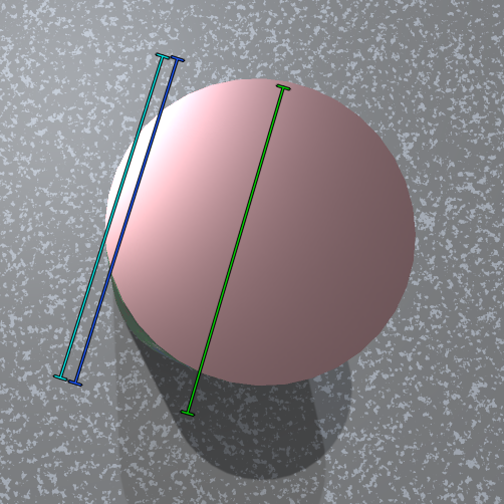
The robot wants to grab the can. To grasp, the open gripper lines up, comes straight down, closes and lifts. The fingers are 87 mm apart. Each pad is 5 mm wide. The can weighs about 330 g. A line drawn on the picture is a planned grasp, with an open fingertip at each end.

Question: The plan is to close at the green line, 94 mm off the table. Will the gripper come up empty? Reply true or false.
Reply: false
